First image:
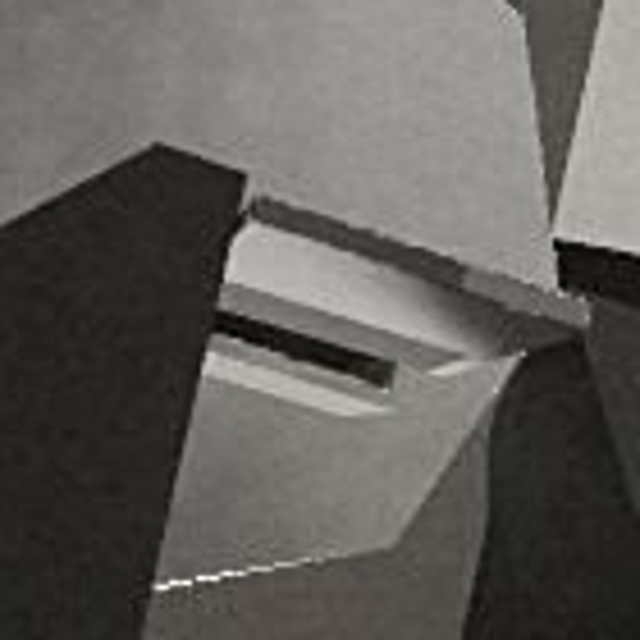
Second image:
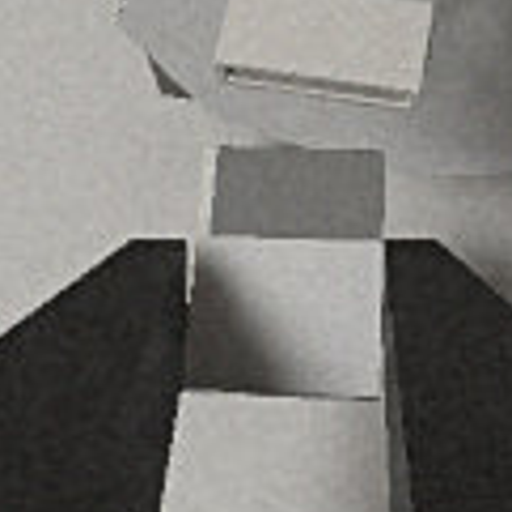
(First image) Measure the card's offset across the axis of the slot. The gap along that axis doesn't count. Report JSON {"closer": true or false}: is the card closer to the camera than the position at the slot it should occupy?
{"closer": false}
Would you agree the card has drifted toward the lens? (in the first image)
No
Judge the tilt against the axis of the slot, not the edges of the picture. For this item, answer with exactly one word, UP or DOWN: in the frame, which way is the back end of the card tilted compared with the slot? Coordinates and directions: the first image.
UP
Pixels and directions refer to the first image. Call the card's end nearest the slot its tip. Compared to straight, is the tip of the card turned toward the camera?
No
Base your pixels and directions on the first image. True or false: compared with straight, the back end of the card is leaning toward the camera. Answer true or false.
true
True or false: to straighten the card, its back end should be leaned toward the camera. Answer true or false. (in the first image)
false
